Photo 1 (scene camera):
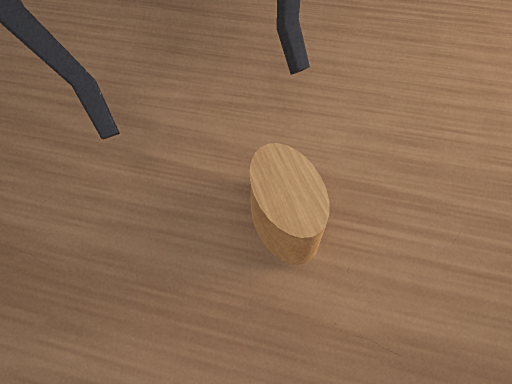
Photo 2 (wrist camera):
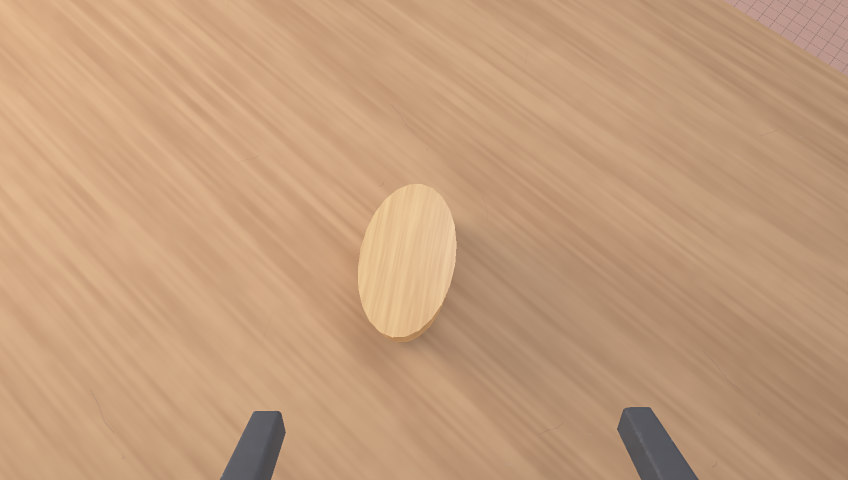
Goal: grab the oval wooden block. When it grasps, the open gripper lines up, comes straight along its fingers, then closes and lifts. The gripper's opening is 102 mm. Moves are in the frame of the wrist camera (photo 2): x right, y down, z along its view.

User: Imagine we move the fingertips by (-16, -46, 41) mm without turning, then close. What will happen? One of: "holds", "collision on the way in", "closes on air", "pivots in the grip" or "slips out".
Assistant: holds

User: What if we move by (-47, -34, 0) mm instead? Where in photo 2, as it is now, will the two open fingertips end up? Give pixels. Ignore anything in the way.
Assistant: (128, 310) and (466, 308)

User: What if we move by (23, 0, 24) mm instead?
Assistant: (370, 394) and (654, 392)

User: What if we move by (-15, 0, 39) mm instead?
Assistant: (277, 380) and (536, 378)

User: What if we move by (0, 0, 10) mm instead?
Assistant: (294, 409) and (605, 406)

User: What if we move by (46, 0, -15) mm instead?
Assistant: (437, 447) and (815, 442)

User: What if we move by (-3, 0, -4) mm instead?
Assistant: (267, 429) and (616, 425)
